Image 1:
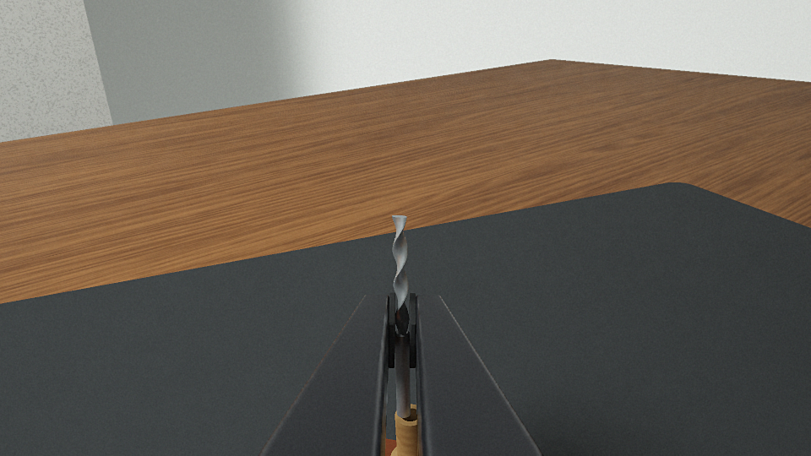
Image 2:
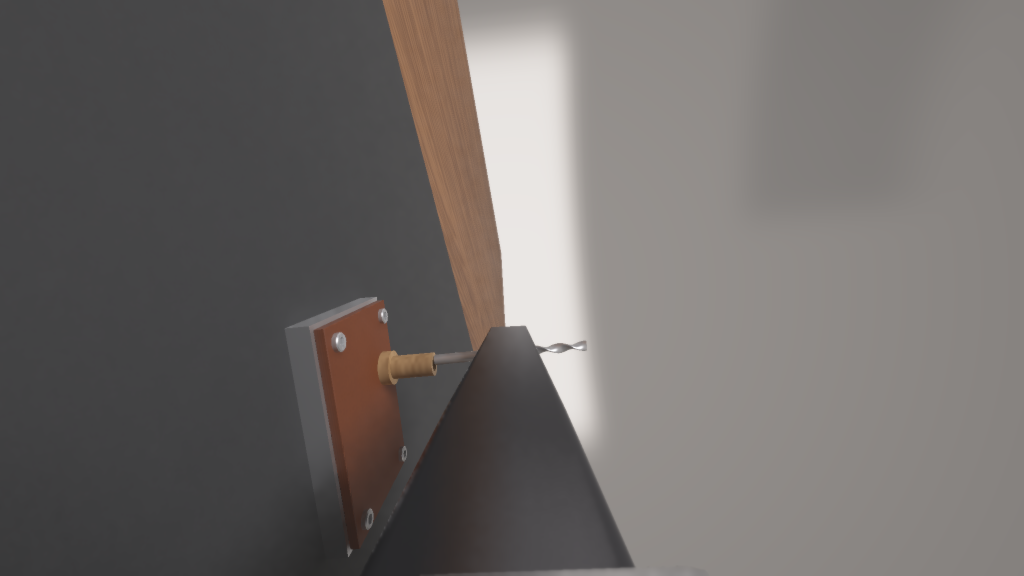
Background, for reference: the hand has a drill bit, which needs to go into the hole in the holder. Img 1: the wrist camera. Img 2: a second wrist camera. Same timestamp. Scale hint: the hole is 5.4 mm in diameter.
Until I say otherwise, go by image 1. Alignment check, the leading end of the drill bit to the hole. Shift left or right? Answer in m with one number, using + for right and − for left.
0.0019
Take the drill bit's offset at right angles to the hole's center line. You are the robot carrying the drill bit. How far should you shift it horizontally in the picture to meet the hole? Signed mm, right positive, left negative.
+1.9 mm
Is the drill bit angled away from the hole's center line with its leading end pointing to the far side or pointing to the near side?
near side
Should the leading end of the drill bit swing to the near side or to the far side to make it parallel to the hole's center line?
far side
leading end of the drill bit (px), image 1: [403, 414]
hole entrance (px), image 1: [410, 414]
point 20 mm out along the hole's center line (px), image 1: [407, 355]
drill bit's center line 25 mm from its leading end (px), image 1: [402, 336]
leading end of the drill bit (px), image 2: [434, 359]
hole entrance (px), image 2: [434, 364]
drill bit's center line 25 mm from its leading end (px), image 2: [499, 353]
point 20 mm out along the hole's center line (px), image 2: [486, 359]
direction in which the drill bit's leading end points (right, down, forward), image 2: [-1.00, 0.09, -0.02]
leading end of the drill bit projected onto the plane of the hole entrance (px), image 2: [433, 359]
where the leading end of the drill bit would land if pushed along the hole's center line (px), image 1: [403, 415]
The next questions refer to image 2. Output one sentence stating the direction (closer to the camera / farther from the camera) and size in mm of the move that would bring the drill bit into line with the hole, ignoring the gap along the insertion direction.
Move it 1.1 mm farther from the camera.
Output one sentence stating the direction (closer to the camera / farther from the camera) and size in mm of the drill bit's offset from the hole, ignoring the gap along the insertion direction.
The drill bit is 1.1 mm closer to the camera.
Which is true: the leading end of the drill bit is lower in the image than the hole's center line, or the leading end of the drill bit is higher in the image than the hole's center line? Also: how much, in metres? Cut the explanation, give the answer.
0.0015 m higher
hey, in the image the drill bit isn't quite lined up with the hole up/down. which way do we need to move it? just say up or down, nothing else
down
